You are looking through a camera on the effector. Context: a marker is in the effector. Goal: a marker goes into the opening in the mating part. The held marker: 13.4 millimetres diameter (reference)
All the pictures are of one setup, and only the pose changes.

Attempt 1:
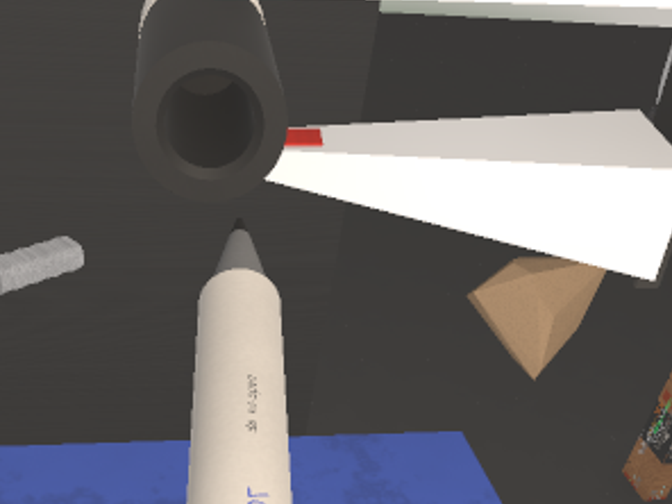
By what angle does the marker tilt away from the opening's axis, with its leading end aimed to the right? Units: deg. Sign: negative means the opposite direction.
3

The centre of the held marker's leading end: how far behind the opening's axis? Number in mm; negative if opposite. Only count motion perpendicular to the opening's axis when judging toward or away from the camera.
16.8
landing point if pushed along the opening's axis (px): [238, 214]
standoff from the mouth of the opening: 2.5 mm

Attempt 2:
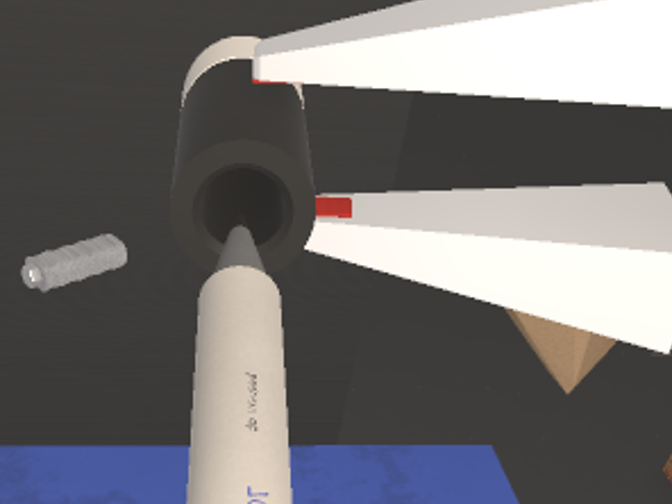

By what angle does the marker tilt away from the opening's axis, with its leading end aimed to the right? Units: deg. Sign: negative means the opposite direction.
0

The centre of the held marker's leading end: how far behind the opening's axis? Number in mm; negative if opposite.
0.0
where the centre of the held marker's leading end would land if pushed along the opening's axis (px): [239, 213]
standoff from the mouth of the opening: 1.4 mm

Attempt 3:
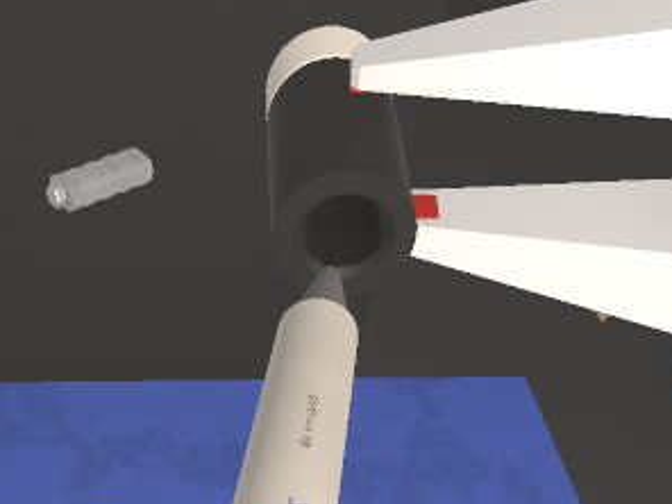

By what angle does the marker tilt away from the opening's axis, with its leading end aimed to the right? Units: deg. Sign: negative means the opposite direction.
7

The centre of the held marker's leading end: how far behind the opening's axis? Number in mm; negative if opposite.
3.2
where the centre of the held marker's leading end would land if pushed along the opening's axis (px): [331, 253]
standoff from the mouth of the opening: 1.7 mm
